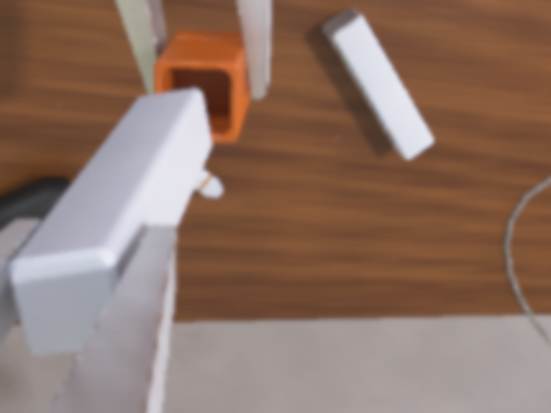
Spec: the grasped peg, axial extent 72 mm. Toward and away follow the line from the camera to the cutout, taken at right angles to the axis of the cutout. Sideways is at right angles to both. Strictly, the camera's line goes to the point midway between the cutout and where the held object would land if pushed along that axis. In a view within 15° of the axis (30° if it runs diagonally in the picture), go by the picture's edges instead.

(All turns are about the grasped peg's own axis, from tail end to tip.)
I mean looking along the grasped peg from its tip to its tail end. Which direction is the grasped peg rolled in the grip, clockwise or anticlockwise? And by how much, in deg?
Clockwise, 10.8°
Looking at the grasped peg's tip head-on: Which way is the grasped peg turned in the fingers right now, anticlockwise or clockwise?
Clockwise
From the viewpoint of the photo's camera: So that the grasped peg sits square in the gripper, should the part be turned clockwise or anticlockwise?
Clockwise
